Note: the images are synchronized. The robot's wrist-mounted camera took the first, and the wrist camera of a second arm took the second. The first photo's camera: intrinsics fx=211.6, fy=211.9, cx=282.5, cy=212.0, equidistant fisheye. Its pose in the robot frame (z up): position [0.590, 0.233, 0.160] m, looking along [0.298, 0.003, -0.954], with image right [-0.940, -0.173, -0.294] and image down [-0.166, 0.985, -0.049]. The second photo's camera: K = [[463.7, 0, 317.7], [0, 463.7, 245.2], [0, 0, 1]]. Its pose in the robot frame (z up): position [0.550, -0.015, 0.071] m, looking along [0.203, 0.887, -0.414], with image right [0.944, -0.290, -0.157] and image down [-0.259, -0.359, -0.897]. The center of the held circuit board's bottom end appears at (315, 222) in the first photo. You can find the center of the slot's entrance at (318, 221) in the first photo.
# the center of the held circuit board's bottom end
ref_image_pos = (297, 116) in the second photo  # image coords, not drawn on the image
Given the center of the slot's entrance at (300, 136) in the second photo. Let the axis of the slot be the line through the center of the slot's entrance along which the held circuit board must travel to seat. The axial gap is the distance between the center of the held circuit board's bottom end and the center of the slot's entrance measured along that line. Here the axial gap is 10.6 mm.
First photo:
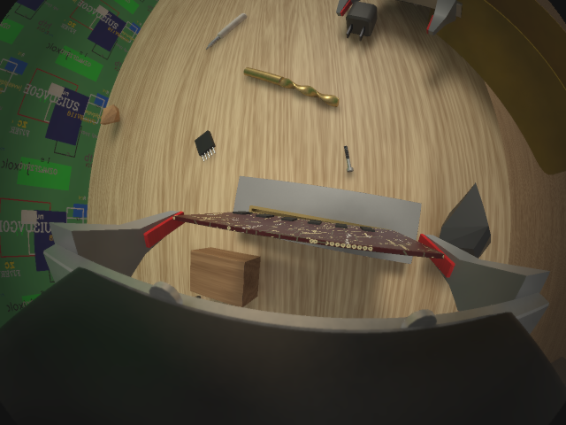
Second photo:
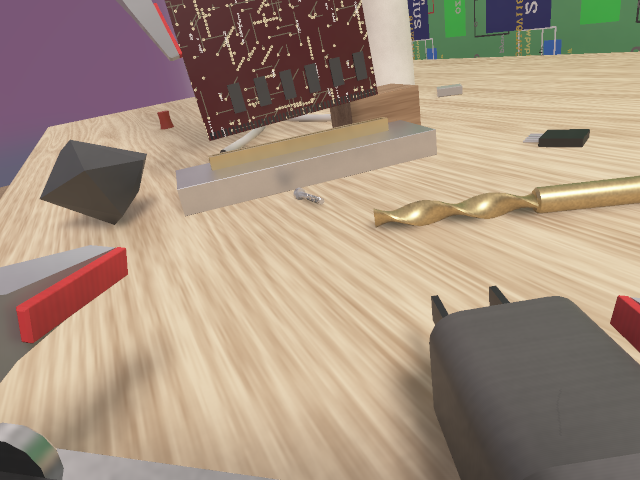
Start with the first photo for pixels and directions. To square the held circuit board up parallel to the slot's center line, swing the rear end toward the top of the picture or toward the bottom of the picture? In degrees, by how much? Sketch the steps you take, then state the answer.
Leading end at (315, 222)
50 mm back along its center line: (302, 231)
If it were straight, that would be at (297, 221)
The difference has a component of 10.5 px toward the bottom of the picture
At about 2.63 px/mm, that's 10.5 / 2.63 = 4.0 mm
Its rear end leans asin(4.0 / 50) = 5° that way, so its leading end points toward the top of the picture
Answer: up, 5°
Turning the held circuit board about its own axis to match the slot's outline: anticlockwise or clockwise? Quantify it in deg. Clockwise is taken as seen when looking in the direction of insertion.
clockwise, 3°
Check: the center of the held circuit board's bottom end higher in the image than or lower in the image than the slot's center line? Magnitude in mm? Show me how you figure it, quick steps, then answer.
Leading end at (315, 222), slot at (318, 221)
Gap along the axis ≈ 10.6 mm
Pushed straight in, it lands at (318, 222)
Its miss has a component of 0.3 px toward the bottom of the picture
Scale that way ≈ 1.52 px/mm
Offset = 0.3 / 1.52 = 0.2 mm
Answer: lower, 0.2 mm
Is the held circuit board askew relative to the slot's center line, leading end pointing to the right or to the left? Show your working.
Leading end at (315, 222)
50 mm back along its center line: (302, 231)
If it were straight, that would be at (297, 221)
The difference has a component of 5.2 px to the right
At about 2.56 px/mm, that's 5.2 / 2.56 = 2.0 mm
Its rear end leans asin(2.0 / 50) = 2° that way, so its leading end points to the left
Answer: left
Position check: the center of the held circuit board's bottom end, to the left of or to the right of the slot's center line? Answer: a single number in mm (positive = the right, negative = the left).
0.0
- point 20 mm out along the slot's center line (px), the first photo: (313, 221)
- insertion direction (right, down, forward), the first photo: [0.29, 0.05, 0.95]
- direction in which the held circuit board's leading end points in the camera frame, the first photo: [0.25, -0.03, 0.97]
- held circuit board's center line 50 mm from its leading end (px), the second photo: (272, 16)
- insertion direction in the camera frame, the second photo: [0.16, 0.90, 0.41]
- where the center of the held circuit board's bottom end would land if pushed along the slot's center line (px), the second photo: (300, 136)
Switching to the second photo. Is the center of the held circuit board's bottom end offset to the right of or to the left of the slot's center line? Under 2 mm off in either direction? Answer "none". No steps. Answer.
none
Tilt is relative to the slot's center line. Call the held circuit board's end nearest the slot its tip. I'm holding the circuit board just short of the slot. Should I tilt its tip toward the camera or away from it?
Away from the camera.
